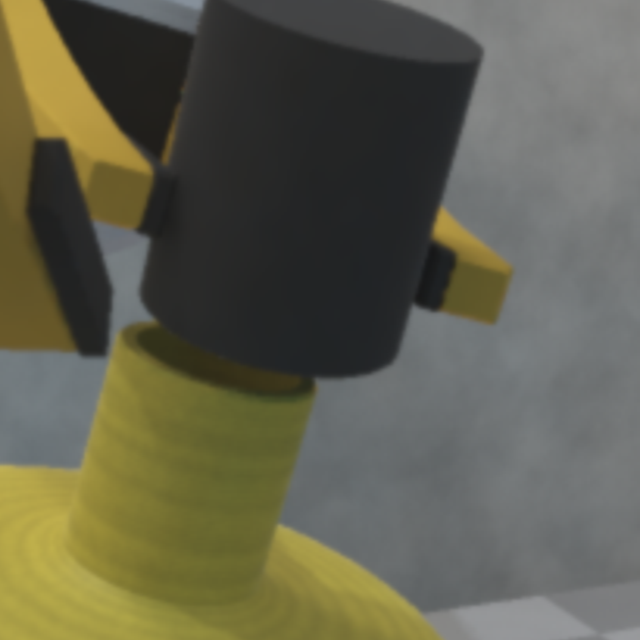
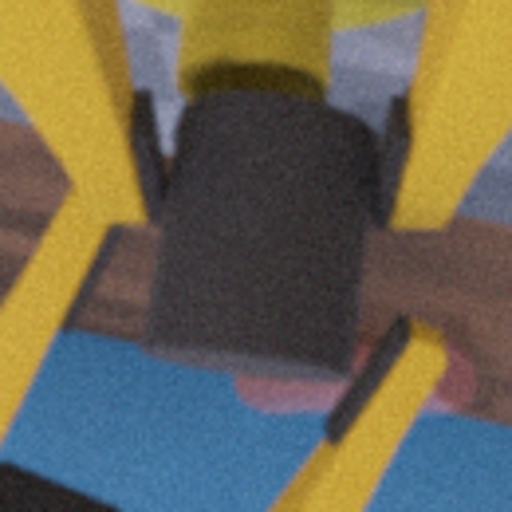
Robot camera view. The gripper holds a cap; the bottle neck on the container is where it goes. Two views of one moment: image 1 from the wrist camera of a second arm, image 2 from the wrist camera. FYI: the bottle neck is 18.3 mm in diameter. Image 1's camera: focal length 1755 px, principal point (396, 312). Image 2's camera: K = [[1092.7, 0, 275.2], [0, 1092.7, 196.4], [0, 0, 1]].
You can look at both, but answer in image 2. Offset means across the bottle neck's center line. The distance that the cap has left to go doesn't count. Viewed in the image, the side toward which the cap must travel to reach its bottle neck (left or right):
Left
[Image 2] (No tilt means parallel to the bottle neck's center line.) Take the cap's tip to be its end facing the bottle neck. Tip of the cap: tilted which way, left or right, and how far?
3.4° to the right
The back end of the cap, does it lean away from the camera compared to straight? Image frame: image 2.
Yes
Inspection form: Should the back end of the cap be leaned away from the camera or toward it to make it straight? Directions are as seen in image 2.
The back end should be leaned 5.7° toward the camera.
